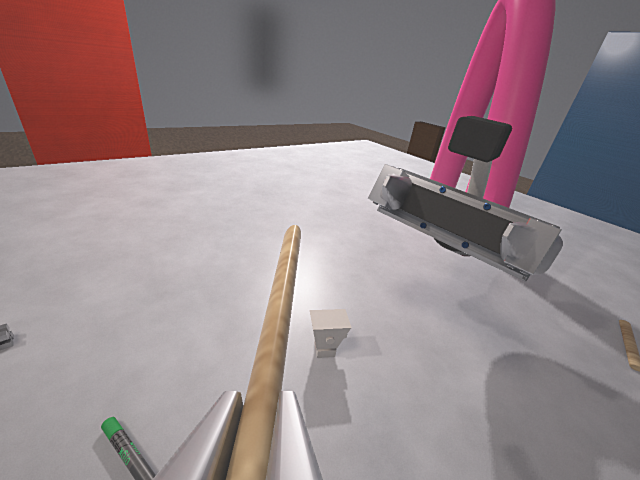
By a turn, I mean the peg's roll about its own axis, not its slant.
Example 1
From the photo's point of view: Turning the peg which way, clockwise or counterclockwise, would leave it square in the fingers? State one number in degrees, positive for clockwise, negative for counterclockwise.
-18
